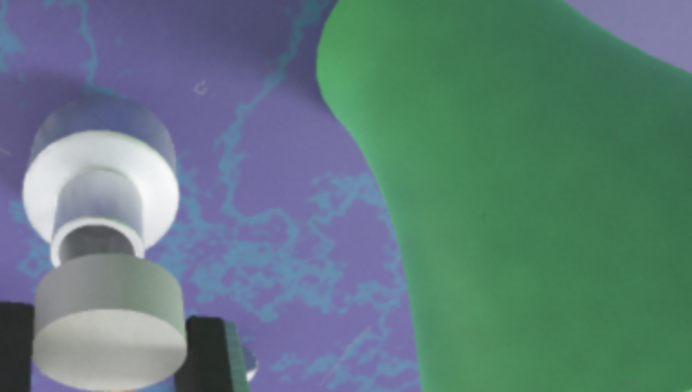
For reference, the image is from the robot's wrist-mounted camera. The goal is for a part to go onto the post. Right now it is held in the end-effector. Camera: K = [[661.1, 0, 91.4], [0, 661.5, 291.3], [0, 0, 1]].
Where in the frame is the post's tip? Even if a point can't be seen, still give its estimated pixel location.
(96, 255)

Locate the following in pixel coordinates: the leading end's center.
(108, 299)

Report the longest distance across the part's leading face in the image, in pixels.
146 px

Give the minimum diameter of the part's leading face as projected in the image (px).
87 px

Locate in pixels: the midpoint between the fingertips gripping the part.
(106, 327)

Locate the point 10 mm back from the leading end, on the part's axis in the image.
(108, 342)

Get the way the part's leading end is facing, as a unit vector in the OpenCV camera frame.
[0.01, -0.80, 0.60]

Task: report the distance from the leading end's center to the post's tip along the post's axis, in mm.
26.6 mm

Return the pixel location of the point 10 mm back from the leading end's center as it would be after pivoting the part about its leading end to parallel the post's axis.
(106, 336)

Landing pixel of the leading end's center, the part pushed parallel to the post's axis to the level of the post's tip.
(112, 219)

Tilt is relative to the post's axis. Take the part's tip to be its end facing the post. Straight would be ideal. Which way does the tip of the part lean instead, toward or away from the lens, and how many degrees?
Toward the lens, 11°

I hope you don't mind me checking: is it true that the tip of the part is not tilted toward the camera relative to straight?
No

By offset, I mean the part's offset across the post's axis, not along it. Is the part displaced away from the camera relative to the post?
No
